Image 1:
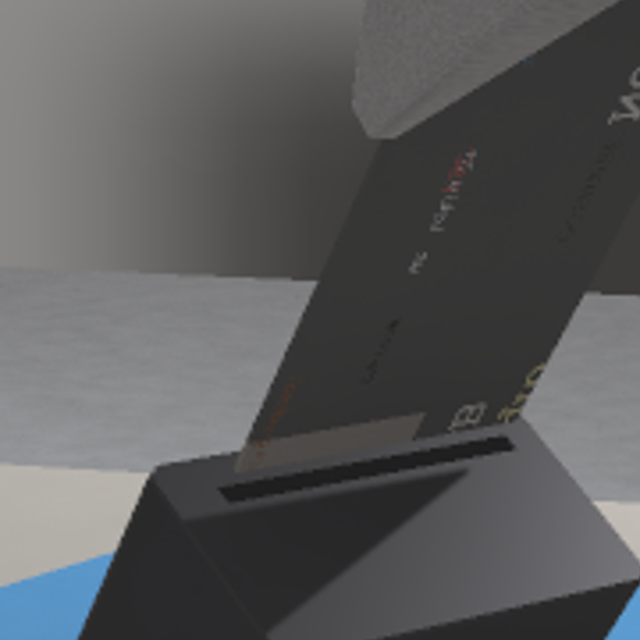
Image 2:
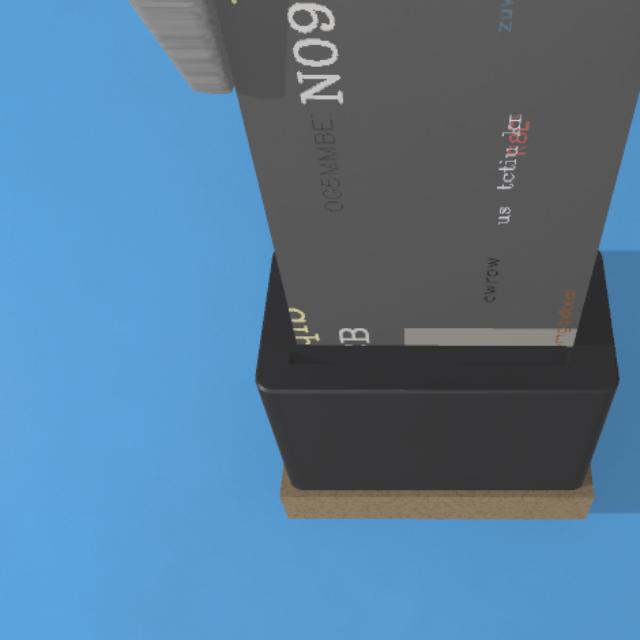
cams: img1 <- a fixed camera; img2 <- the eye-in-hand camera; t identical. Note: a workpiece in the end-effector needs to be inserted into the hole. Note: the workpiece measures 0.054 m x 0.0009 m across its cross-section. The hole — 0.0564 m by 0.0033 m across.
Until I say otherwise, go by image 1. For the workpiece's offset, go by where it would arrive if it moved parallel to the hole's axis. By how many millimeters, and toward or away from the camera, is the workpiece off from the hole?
0.9 mm toward the camera.
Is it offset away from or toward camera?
Toward
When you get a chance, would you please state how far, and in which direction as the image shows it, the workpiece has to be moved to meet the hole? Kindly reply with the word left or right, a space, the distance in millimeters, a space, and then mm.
right 0.7 mm
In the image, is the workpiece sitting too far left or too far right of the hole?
Left
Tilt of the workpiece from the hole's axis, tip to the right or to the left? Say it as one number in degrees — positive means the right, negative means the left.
0.5
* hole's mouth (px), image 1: [372, 467]
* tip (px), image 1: [378, 445]
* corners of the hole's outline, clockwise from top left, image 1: [217, 487], [505, 434], [517, 449], [228, 503]
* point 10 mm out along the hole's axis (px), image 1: [398, 418]
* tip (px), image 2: [435, 344]
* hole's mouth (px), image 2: [429, 357]
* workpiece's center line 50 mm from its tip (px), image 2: [437, 144]
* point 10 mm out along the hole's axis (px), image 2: [429, 328]
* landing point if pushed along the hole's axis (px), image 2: [435, 357]
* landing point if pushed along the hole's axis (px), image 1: [367, 468]
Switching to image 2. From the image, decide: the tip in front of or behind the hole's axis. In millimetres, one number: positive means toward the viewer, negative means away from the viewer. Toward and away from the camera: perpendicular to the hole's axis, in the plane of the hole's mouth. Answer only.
0.0
